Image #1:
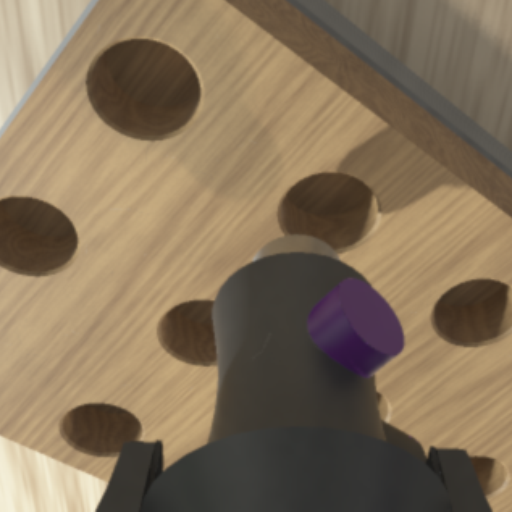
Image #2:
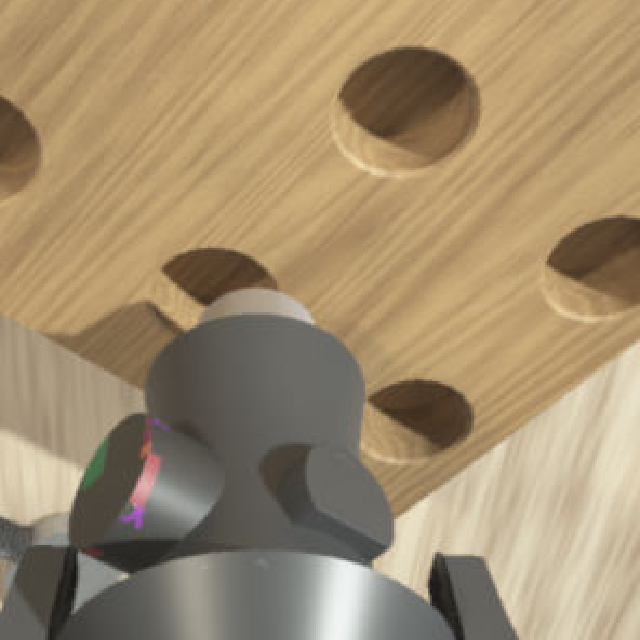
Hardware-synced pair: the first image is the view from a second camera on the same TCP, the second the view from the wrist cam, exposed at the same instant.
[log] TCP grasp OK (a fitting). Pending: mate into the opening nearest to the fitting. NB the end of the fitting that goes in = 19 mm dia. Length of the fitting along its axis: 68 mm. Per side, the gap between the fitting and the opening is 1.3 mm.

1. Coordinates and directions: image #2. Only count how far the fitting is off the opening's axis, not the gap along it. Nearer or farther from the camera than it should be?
nearer

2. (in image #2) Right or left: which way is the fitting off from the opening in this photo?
It's off to the right.
